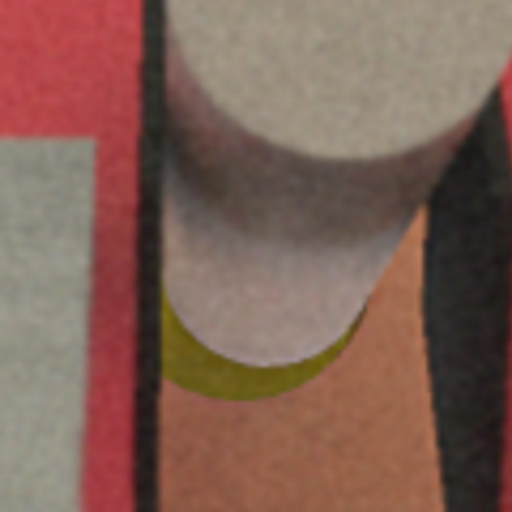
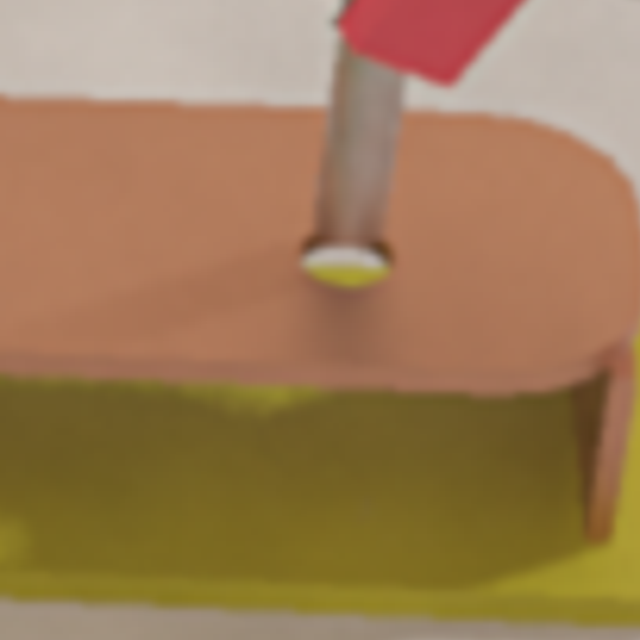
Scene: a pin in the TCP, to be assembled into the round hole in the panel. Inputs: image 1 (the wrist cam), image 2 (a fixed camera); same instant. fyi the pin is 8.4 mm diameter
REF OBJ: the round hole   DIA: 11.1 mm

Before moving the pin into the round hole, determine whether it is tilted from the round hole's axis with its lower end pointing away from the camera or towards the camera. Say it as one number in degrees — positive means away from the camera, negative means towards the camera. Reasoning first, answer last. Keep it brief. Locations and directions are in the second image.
If it were straight, the pin would be seen about 52° from end-on
It's seen about 49° from end-on
Its top leans 52 - 49 = 3° towards the camera, so its lower end points away from the camera
Answer: 3
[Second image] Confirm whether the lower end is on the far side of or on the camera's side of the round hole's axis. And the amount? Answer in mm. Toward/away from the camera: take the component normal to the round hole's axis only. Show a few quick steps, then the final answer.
Lower end at (348, 225), round hole at (346, 254)
Gap along the axis ≈ 3.7 mm
Pushed straight in, it lands at (345, 250)
Its miss has a component of 4.5 px away from the camera
Scale that way ≈ 5.35 px/mm
Offset = 4.5 / 5.35 = 0.8 mm
Answer: 0.8 mm to the far side
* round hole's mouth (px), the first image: (238, 262)
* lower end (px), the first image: (267, 259)
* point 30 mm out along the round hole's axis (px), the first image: (317, 165)
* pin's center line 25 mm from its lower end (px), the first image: (289, 179)
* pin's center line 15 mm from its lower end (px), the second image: (362, 127)
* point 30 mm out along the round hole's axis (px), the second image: (367, 47)
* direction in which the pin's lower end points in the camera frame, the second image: [-0.01, 0.70, 0.71]
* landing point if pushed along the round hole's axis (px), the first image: (258, 268)
